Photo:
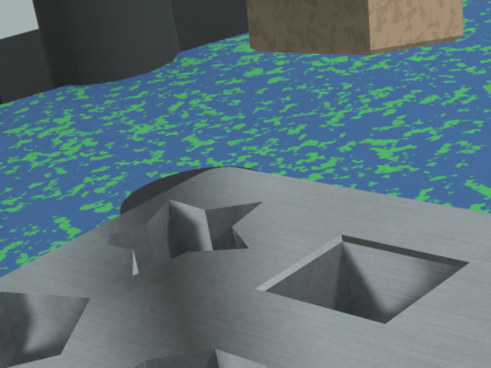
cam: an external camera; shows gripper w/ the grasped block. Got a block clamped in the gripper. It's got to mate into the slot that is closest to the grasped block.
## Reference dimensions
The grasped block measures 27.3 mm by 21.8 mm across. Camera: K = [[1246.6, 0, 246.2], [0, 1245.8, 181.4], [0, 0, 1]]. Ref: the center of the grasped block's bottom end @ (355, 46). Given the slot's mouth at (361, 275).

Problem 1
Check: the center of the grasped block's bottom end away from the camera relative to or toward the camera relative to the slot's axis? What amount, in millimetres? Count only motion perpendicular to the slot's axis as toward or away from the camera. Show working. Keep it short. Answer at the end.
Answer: Bottom at (355, 46), slot at (361, 275)
Gap along the axis ≈ 47.3 mm
Pushed straight in, it lands at (392, 301)
Its miss has a component of 30.1 px toward the camera
Scale that way ≈ 2.48 px/mm
Offset = 30.1 / 2.48 = 12.1 mm
Final answer: 12.1 mm toward
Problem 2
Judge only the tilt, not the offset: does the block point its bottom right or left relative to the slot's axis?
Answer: Left
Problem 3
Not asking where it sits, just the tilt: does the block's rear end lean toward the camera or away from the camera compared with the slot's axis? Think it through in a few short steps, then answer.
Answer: If it were straight, the block would be seen about 74° from end-on
It's seen about 85° from end-on
Its rear end leans 85 - 74 = 11° away from the camera, so its bottom points toward the camera
Final answer: Away
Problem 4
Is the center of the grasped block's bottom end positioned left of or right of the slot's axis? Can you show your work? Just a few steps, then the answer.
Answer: Bottom at (355, 46), slot at (361, 275)
Gap along the axis ≈ 47.3 mm
Pushed straight in, it lands at (392, 301)
Its miss has a component of 26.7 px right
Scale that way ≈ 5.52 px/mm
Offset = 26.7 / 5.52 = 4.8 mm
Final answer: Right
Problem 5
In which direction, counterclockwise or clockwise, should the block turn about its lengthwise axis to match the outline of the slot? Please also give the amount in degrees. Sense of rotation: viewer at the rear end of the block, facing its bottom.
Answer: 3° counterclockwise
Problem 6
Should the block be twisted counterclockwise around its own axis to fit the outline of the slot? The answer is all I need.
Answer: Yes
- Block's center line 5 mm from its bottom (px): (353, 16)
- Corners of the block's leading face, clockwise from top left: (257, 52), (341, 39), (455, 41), (370, 55)
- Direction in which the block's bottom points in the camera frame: [0.07, 0.98, 0.19]
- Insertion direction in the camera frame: [0.17, 0.92, 0.36]
